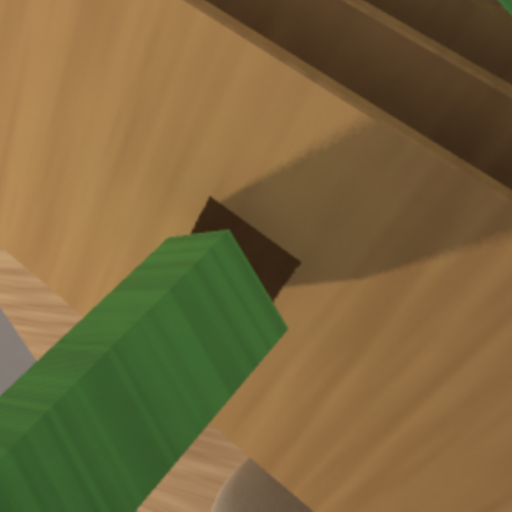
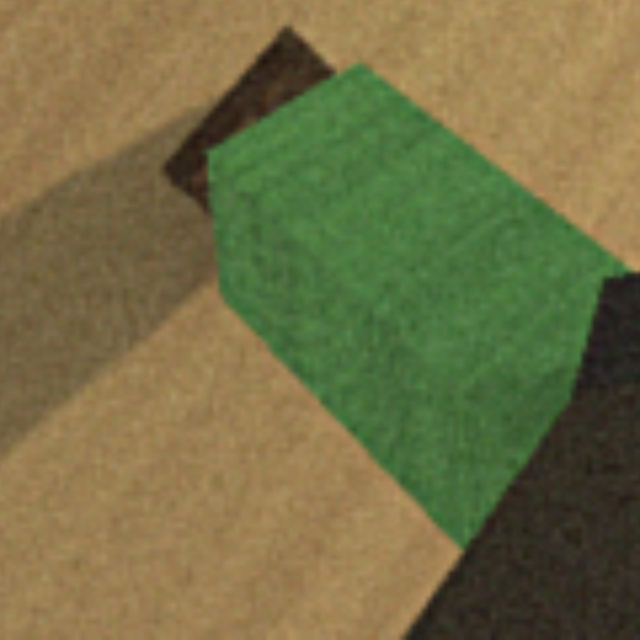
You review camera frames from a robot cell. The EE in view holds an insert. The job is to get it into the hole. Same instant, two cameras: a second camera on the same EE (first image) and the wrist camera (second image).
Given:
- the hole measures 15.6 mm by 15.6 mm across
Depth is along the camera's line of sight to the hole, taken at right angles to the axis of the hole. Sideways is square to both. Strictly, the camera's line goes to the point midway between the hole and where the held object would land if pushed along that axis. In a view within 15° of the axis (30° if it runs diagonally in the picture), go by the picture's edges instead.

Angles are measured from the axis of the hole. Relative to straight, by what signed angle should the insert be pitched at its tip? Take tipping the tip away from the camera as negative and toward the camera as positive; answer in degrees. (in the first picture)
+2°

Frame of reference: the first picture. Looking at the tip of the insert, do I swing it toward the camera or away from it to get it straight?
Toward

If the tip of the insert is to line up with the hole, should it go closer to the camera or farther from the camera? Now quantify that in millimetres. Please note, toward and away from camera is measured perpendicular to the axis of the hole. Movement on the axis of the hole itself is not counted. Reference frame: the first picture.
farther, 1 mm

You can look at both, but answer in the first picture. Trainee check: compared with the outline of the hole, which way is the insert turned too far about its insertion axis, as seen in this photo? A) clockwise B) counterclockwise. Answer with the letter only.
A

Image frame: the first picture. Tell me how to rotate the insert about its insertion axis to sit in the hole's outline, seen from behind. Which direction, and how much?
Counterclockwise, 28 degrees
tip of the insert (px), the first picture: (225, 280)
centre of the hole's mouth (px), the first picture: (240, 252)
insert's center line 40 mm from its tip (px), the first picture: (32, 482)
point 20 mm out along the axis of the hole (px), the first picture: (178, 359)
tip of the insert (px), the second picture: (292, 175)
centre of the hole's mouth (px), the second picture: (274, 139)
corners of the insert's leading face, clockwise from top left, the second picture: (206, 153), (359, 60), (369, 195), (220, 298)
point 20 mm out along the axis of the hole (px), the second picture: (376, 218)
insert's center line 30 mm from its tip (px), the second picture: (492, 354)
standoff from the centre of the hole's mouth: 6 mm
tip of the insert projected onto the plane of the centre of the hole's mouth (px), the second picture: (262, 151)
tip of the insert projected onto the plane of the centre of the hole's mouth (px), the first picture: (243, 249)
